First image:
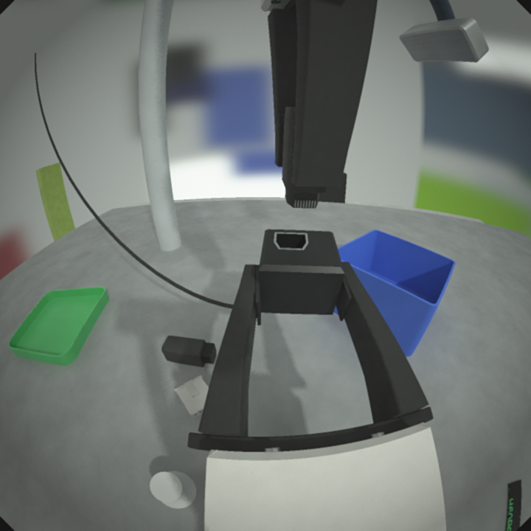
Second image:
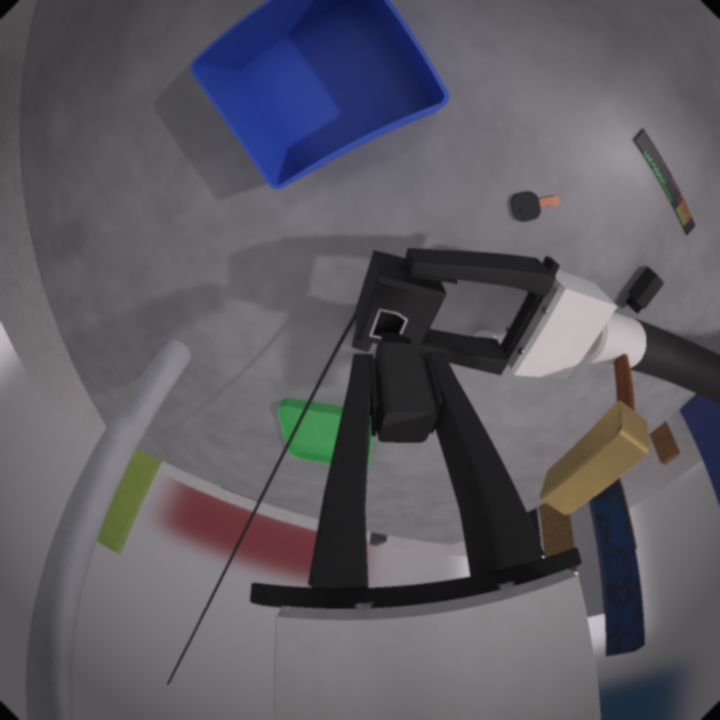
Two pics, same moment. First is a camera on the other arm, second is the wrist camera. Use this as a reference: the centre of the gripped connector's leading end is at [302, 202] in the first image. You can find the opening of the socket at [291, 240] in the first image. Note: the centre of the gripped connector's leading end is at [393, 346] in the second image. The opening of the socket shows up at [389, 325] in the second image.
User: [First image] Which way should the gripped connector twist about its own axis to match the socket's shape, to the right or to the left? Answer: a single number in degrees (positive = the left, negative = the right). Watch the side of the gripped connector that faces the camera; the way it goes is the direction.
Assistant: 7
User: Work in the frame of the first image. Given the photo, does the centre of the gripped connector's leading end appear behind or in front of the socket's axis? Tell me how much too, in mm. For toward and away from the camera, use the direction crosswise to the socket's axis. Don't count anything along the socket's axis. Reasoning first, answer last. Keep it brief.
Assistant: The first image: tip at [302, 202], socket at [291, 240]
The second image: tip at [393, 346], socket at [389, 325]
Let g be the gap along the axis, d the offset away from the first image's camera, and s the offset to the right in the first image
s ≈ 4.5 mm
In the first image it looks 18.9 mm out along the axis: 0.84 g + 0.55 d - 0.01 s = 18.9
In the second image it looks 0.6 mm across the axis (right is positive): -0.88 d + 0.47 s = 0.6
Solving: g = 21.4 mm, d = 1.7 mm
Answer: behind, 1.7 mm
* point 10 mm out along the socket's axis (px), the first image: [291, 224]
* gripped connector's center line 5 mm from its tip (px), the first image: [302, 193]
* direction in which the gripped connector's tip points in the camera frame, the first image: [-0.01, 0.77, 0.64]
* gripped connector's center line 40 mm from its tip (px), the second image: [405, 417]
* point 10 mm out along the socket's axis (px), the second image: [391, 338]
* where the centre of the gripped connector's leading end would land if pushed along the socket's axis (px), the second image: [389, 318]
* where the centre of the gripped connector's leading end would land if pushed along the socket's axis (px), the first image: [299, 239]
